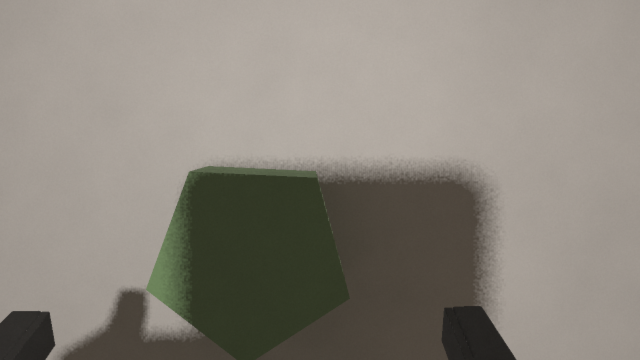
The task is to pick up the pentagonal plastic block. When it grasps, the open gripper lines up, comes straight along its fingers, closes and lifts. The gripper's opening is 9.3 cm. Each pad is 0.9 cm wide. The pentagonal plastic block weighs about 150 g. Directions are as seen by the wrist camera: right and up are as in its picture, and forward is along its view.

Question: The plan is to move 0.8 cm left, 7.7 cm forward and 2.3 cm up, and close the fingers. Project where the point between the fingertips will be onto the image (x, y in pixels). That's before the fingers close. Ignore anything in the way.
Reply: (252, 212)

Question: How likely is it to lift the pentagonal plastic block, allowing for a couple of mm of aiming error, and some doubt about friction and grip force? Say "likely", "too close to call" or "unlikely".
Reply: unlikely

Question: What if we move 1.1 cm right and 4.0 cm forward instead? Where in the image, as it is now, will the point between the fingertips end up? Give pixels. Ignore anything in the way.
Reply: (300, 293)

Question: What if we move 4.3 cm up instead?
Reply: (248, 147)

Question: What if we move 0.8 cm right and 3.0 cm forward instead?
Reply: (287, 300)

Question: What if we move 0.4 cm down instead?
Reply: (248, 343)
